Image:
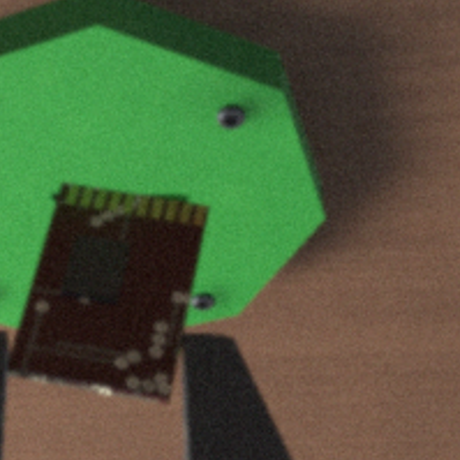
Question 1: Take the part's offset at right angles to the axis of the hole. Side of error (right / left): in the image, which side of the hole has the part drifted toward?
Right
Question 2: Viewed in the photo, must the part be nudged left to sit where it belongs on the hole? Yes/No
Yes
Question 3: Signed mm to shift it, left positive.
2.3 mm
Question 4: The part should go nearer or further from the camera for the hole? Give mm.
Further, 13.6 mm.
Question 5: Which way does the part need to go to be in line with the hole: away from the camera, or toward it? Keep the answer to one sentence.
It needs to go away from the camera.
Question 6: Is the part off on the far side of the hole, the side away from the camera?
No
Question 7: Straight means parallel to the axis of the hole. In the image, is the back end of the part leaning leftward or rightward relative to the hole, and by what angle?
Leftward, 11.2°
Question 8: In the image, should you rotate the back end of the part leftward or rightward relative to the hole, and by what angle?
Rightward, 11.2°
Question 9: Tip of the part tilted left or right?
Right
